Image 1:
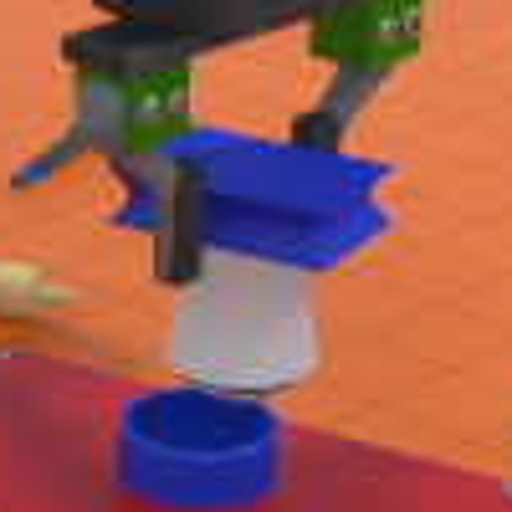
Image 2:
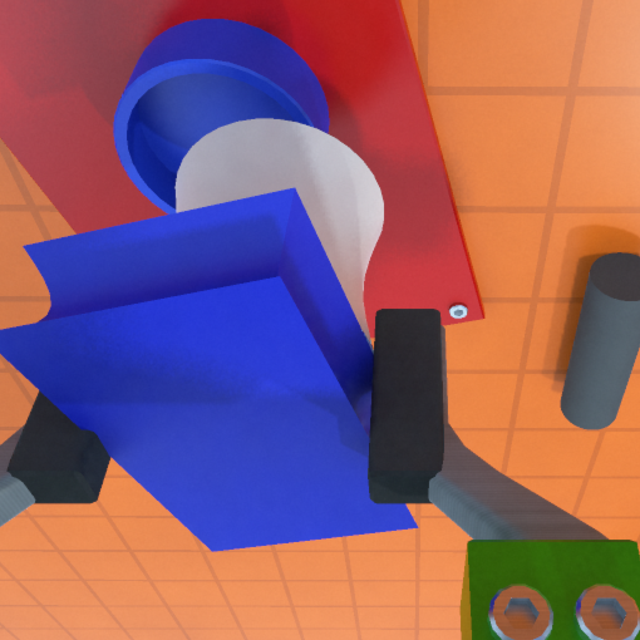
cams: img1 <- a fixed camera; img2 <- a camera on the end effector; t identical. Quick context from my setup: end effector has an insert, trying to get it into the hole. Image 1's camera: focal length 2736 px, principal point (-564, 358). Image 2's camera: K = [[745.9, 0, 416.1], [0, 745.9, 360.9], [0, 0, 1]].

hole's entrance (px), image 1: (197, 420)
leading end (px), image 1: (239, 388)
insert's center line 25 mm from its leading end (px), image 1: (243, 288)
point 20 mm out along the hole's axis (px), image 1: (201, 340)
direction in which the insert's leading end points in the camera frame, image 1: [0.08, 0.90, 0.42]
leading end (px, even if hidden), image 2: (287, 177)
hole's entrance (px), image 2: (220, 157)
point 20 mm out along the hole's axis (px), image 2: (198, 233)
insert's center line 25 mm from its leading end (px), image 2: (268, 281)
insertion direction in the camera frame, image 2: [0.00, -0.77, 0.64]
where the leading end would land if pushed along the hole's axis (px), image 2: (290, 161)
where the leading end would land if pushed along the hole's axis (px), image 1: (238, 406)
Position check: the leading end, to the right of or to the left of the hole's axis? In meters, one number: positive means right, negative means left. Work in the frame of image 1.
0.0087
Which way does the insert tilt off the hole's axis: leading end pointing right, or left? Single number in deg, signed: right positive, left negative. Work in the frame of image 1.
0
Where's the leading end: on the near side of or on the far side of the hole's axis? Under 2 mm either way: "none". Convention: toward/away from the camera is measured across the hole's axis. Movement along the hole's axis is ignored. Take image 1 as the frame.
far side
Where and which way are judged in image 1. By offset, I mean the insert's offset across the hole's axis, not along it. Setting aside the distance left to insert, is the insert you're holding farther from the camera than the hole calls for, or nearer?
Farther
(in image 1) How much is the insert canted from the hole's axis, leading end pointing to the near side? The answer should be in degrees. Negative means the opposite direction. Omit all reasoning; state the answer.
0
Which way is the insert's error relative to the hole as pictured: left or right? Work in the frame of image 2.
Right
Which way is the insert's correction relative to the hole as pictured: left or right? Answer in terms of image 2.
Left
